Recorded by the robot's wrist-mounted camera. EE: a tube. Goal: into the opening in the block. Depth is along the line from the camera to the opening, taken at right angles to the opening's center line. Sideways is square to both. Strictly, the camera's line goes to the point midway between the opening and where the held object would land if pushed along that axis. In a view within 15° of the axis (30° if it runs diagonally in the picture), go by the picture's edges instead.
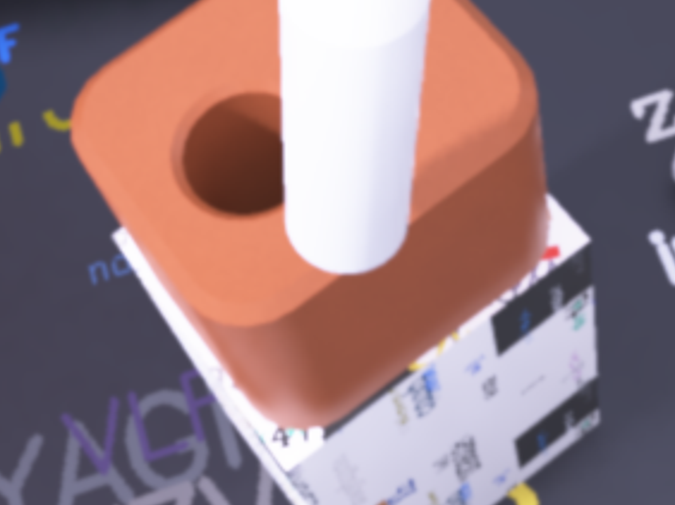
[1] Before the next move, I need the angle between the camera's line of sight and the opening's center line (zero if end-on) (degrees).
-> 28°
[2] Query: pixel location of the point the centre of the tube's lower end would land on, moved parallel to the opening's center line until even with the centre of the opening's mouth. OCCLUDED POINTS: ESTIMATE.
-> (360, 262)
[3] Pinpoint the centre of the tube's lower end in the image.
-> (347, 222)
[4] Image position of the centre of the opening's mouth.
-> (247, 148)
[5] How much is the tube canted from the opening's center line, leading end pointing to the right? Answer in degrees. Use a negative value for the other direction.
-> -10
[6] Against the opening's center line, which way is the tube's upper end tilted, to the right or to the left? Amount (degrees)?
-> Right, 10°
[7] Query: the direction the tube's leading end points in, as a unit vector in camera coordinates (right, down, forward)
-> [-0.02, 0.52, 0.85]
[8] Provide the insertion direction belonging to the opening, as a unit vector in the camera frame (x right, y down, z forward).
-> [0.14, 0.47, 0.87]
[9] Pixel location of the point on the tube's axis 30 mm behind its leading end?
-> (352, 59)
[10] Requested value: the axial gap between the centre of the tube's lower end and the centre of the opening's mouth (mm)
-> 10.3 mm
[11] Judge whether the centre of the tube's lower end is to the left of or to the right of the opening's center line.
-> Right
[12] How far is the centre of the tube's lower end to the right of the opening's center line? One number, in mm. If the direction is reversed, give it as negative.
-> +6.7
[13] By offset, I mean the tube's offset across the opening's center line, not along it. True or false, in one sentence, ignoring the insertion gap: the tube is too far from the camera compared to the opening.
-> False, it is not too far from the camera.
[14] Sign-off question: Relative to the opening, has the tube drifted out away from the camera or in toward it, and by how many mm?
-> In toward the camera, 17.3 mm
